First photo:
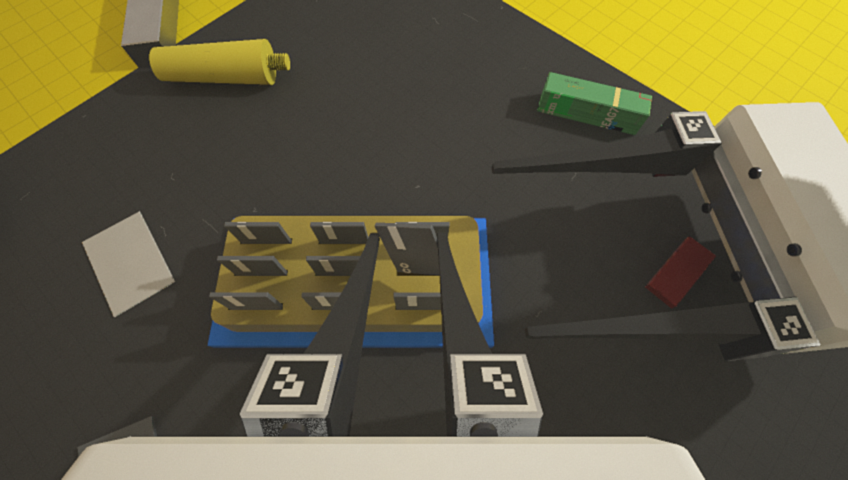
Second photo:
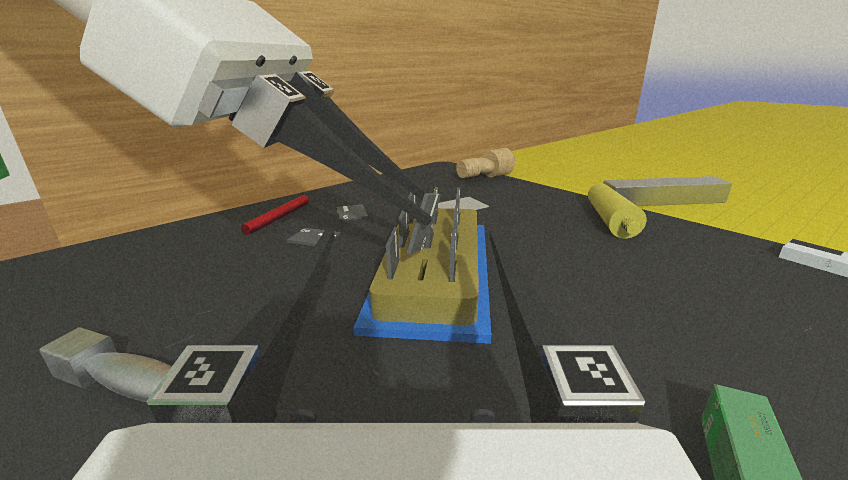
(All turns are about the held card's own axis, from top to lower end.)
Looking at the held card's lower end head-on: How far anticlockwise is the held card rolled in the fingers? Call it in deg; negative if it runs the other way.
15.7
